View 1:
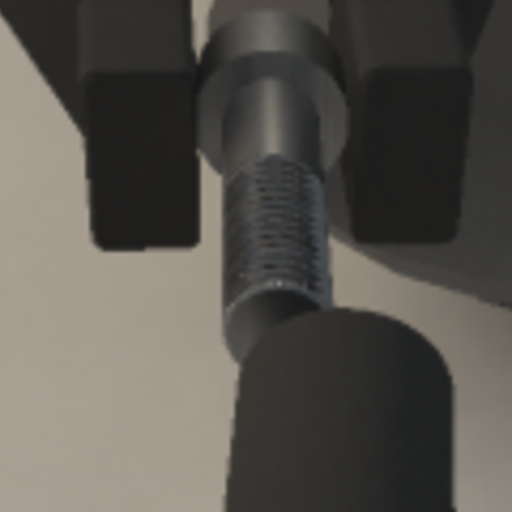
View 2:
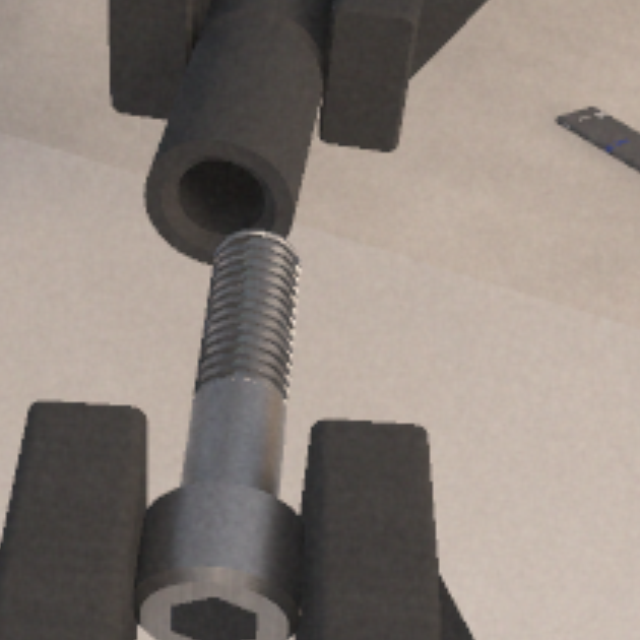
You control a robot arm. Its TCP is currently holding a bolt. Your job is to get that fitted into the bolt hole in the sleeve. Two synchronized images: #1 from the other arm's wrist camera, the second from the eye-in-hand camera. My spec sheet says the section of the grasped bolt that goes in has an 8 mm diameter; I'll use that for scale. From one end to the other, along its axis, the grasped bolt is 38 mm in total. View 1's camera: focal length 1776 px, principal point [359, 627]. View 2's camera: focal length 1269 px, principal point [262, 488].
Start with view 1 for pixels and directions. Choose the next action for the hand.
Tilt the bolt's tail end 4° right and 5° closer to the camera, pivoting on its tip. Move the bolt 4.7 mm right and 0.6 mm closer to the camera. Then guide it straight in.
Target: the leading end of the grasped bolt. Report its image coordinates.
[279, 334]
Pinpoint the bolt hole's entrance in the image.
[345, 395]
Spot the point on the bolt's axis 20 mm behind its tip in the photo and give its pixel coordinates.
[273, 185]
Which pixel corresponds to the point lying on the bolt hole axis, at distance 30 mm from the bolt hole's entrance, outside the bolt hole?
[357, 138]
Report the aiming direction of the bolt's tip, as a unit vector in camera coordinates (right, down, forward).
[0.05, 0.69, -0.72]
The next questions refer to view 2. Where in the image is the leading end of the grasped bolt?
[257, 260]
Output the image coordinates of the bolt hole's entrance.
[218, 206]
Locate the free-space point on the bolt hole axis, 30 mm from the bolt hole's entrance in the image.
[151, 436]
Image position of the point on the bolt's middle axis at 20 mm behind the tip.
[236, 433]
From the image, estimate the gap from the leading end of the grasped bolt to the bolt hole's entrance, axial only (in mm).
6.5
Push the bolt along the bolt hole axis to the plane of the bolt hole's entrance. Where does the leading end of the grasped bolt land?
[268, 217]
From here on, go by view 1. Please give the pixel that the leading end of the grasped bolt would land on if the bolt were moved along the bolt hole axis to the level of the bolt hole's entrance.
[273, 396]
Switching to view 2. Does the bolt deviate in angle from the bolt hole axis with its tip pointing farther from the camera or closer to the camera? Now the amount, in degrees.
4° closer
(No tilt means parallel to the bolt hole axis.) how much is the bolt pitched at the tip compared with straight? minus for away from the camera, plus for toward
+4°
